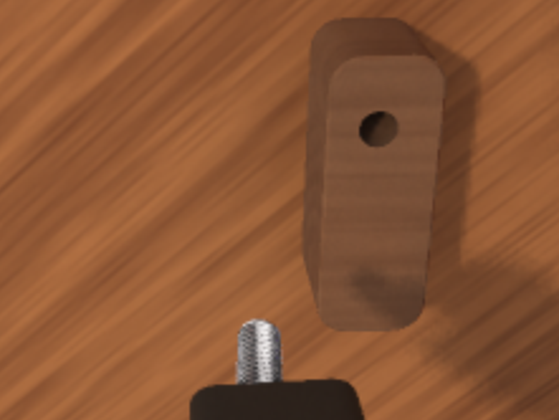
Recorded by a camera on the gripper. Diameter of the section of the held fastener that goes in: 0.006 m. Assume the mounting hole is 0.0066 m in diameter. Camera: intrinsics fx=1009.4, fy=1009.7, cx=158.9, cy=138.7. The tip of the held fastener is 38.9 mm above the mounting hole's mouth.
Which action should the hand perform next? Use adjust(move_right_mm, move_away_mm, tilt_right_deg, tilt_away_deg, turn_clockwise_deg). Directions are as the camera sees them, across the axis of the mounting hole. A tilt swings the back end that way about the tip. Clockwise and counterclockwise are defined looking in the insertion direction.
adjust(26.6, -5.2, 6, 0, 0)
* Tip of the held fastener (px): (259, 335)
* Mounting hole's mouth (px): (378, 129)
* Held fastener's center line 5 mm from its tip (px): (259, 358)
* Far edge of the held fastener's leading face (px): (265, 351)
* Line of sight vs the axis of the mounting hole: 27 degrees
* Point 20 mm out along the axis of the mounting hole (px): (406, 182)
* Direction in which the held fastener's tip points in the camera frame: [0.08, -0.44, 0.89]
